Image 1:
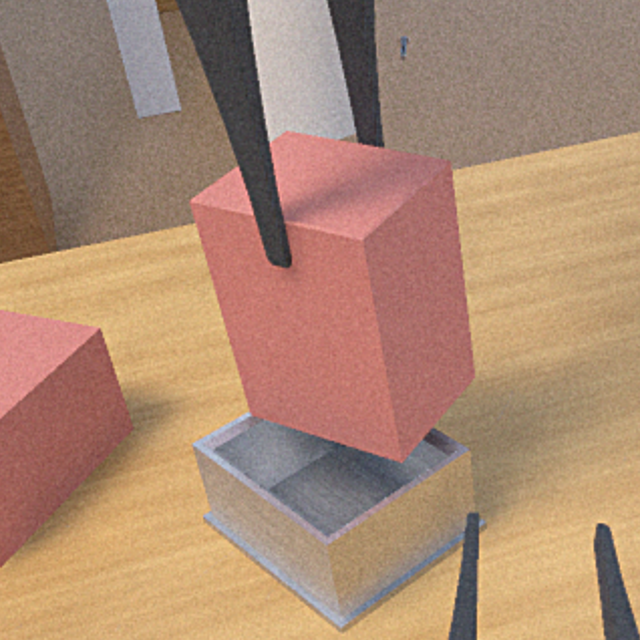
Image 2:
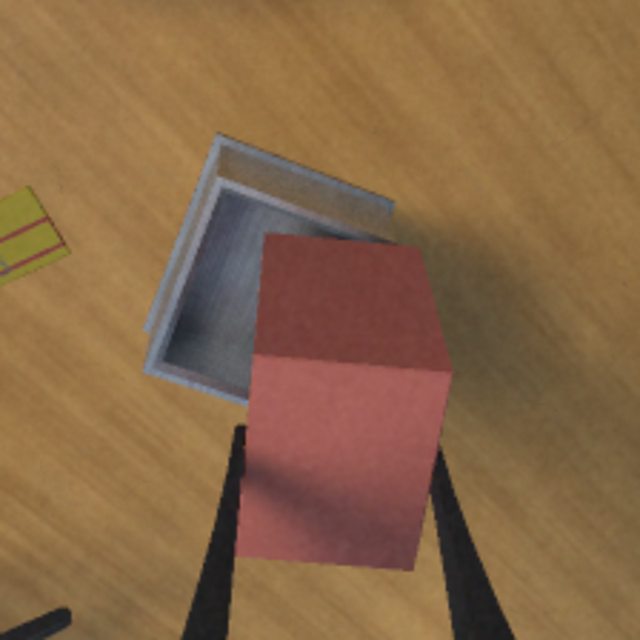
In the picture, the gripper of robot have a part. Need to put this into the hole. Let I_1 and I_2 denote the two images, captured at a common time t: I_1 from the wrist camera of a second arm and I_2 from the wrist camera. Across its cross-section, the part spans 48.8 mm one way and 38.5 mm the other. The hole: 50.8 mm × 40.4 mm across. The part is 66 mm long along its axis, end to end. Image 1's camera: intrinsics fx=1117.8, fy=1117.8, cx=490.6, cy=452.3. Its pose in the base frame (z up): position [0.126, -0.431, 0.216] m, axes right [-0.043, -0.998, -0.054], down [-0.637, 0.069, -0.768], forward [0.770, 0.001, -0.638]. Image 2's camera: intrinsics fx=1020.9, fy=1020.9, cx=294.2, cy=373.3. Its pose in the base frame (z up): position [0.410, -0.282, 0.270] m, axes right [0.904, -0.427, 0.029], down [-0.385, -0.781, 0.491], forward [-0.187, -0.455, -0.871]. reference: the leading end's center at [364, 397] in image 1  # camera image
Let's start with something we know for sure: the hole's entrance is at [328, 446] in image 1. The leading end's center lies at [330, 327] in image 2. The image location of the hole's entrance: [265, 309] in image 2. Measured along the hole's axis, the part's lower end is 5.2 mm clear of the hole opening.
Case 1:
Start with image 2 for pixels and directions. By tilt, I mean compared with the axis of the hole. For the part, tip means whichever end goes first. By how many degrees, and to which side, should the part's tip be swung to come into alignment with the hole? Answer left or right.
2 degrees, left

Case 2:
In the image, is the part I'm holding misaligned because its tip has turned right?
Yes

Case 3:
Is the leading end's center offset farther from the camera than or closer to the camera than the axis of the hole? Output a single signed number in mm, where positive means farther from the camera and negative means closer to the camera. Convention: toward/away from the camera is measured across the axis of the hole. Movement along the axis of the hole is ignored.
4

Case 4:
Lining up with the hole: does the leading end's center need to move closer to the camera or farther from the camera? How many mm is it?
closer, 4 mm

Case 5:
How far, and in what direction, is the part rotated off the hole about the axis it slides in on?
16 degrees counterclockwise

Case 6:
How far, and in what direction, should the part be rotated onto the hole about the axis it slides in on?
16 degrees clockwise

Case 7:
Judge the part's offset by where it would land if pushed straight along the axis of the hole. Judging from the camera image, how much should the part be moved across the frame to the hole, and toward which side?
16 mm toward the left
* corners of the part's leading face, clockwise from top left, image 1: [253, 415], [331, 341], [473, 379], [401, 462]
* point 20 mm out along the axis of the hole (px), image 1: [317, 386]
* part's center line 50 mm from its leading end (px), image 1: [332, 238]
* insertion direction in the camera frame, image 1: [0.05, 0.77, 0.64]
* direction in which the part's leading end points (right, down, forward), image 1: [0.08, 0.75, 0.66]
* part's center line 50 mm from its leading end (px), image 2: [336, 429]
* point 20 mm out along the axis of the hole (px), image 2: [266, 345]
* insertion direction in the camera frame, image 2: [-0.03, -0.49, 0.87]
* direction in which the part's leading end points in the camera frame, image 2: [0.01, -0.48, 0.88]
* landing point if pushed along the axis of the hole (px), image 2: [329, 318]
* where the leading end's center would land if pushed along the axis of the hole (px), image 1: [366, 412]

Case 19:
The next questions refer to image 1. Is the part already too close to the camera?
No

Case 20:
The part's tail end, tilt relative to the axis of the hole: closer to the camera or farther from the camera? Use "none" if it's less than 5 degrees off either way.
none
